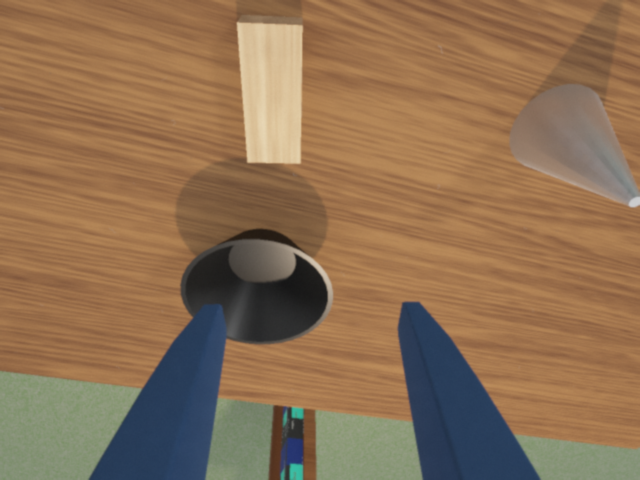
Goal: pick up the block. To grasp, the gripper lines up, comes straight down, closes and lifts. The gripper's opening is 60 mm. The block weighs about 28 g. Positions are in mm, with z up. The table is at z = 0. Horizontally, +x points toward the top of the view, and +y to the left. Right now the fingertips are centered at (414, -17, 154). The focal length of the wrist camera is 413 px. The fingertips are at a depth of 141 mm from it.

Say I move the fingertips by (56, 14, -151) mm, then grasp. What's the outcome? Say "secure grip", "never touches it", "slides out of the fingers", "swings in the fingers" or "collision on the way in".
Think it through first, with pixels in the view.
Open fingertips: (227, 31) and (338, 31)
Their height above the table: 3 mm
Way in: clear.
The fingers overlap it by 15 mm from their tips.
Width at the pads: 33 mm
Once gripped, the pads press on it head-on.
Weight: about 28 g
Center of mass: (273, 94), 34 mm horizontally from the middle of where it's gripped
The pads can hold that.
Answer: secure grip

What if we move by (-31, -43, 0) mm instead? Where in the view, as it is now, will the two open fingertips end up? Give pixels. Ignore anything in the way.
(347, 367) and (499, 365)

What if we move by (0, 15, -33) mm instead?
(200, 254) and (350, 253)

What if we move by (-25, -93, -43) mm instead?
(448, 277) and (576, 275)

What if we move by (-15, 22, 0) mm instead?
(168, 345) and (334, 342)
